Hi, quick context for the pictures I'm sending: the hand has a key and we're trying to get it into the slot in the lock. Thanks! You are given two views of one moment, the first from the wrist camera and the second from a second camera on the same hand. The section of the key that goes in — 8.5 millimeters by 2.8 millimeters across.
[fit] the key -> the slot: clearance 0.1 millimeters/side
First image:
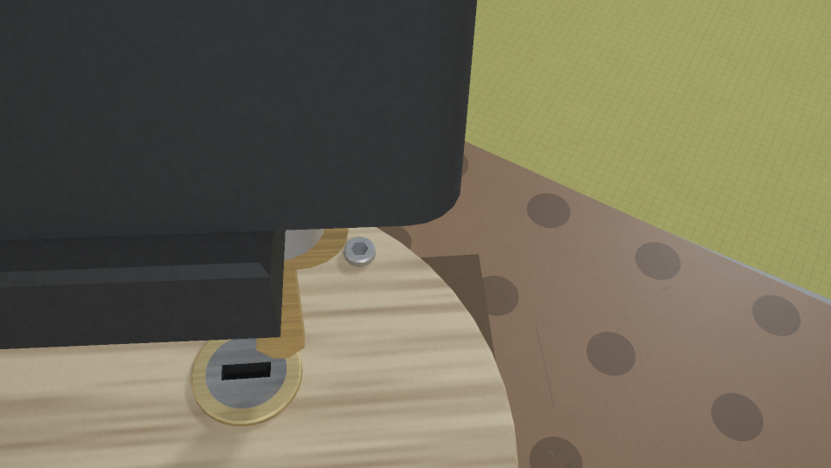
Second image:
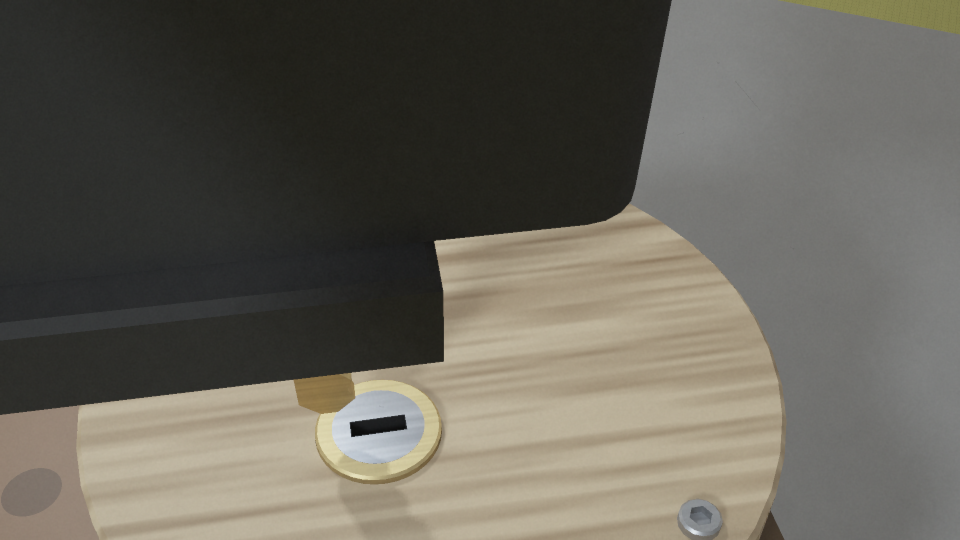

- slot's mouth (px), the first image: [246, 371]
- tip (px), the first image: [281, 351]
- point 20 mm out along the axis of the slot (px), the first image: [228, 315]
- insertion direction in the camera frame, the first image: [-0.02, 0.58, 0.81]
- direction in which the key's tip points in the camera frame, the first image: [-0.02, 0.66, 0.75]
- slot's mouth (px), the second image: [378, 425]
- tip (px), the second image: [329, 405]
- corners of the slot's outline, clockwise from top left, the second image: [349, 422], [404, 414], [407, 429], [351, 437]
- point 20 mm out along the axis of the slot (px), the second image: [370, 337]
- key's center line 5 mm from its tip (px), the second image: [325, 386]
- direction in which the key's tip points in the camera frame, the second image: [-0.02, 0.66, 0.75]
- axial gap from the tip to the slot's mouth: 6.5 mm
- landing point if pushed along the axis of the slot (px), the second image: [333, 432]
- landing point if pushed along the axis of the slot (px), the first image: [285, 368]
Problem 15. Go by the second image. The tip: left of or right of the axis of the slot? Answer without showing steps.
left
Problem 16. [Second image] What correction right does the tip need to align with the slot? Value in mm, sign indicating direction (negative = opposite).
7.0
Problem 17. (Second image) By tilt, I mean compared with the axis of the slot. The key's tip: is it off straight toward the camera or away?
Away, by 6°.
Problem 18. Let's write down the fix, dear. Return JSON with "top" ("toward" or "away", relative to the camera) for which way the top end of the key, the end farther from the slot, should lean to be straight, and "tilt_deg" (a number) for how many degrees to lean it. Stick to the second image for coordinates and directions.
{"top": "away", "tilt_deg": 6}
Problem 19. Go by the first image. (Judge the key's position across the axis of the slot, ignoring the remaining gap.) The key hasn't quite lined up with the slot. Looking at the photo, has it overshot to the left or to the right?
It has overshot to the right.
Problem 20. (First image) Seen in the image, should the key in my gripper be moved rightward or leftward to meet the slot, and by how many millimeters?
Leftward, 6.8 mm
